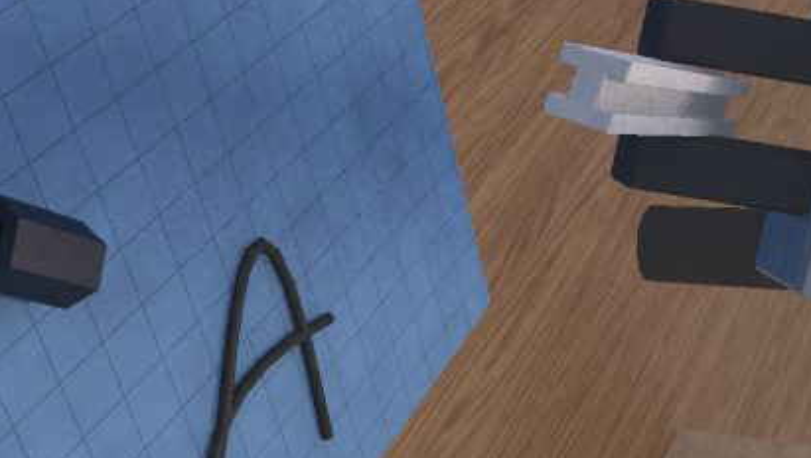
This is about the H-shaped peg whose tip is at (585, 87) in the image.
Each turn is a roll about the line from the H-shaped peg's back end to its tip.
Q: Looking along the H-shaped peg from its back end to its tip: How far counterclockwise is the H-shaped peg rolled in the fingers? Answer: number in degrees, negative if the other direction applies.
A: 7
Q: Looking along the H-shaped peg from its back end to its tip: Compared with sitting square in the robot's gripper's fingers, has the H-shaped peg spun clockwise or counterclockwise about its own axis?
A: Counterclockwise
